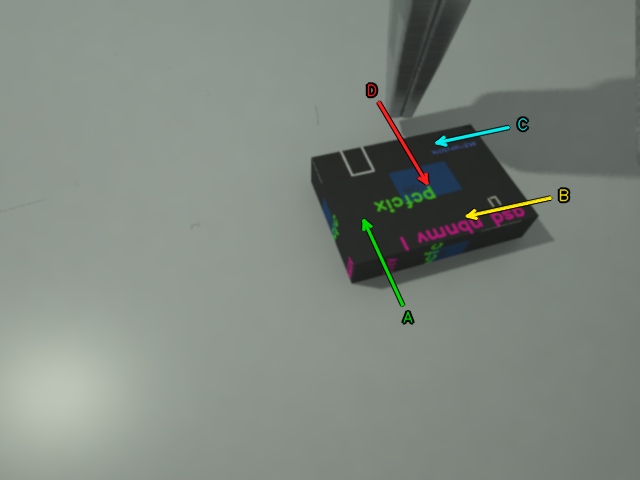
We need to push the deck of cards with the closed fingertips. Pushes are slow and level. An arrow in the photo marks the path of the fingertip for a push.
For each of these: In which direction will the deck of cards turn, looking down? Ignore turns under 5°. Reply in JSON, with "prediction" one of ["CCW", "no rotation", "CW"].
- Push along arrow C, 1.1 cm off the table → {"prediction": "CCW"}
